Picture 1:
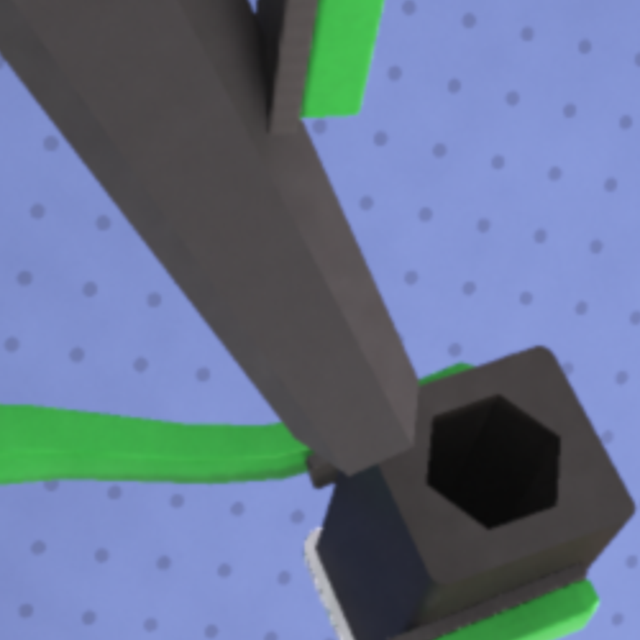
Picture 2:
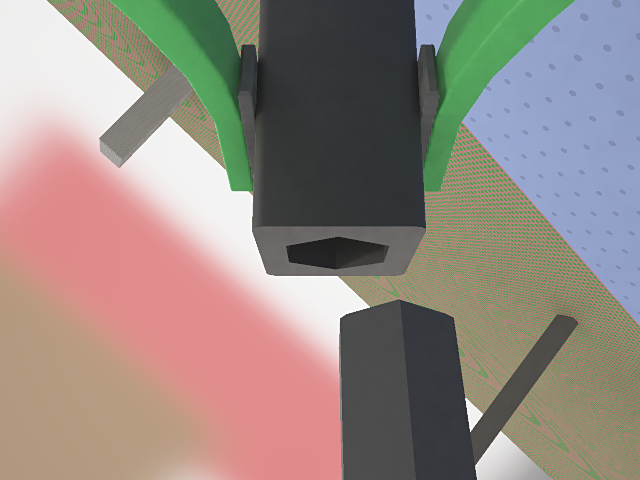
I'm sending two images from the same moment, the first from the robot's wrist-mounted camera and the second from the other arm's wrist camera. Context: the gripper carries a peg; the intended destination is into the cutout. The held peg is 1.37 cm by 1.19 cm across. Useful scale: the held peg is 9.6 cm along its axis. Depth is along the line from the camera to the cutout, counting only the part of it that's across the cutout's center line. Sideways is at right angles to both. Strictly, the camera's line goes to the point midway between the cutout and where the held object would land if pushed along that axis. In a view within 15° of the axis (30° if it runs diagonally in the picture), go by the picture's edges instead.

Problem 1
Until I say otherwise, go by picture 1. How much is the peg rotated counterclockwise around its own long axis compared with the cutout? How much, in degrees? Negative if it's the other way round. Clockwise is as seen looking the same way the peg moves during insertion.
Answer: 0

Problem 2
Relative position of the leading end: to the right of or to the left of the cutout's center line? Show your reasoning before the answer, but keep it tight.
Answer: Leading end at x=357, y=411, cutout at x=493, y=460
Gap along the axis ≈ 12.7 mm
Pushed straight in, it lands at x=343, y=458
Its miss has a component of 139.6 px left
Scale that way ≈ 9.57 px/mm
Offset = 139.6 / 9.57 = 14.6 mm
Final answer: left

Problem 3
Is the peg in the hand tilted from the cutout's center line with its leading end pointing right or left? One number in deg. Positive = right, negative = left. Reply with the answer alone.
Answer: 13

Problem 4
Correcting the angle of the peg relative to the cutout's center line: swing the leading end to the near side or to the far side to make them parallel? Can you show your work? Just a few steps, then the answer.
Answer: Leading end at x=357, y=411
50 mm back along its center line: x=241, y=218
If it were straight, that would be at x=442, y=140
The difference has a component of 129.1 px to the near side
At about 11.88 px/mm, that's 129.1 / 11.88 = 10.9 mm
Its back end leans asin(10.9 / 50) = 13° that way, so its leading end points to the far side
Final answer: near side
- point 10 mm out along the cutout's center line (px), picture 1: x=513, y=424
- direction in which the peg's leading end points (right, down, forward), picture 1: [0.32, 0.35, 0.88]
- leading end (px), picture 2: x=393, y=326
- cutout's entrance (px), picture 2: x=337, y=254
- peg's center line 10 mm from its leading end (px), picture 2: x=400, y=416
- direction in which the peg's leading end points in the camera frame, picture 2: [0.00, -0.82, 0.57]
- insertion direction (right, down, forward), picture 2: [0.00, -0.96, 0.29]
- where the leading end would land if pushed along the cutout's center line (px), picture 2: x=389, y=217
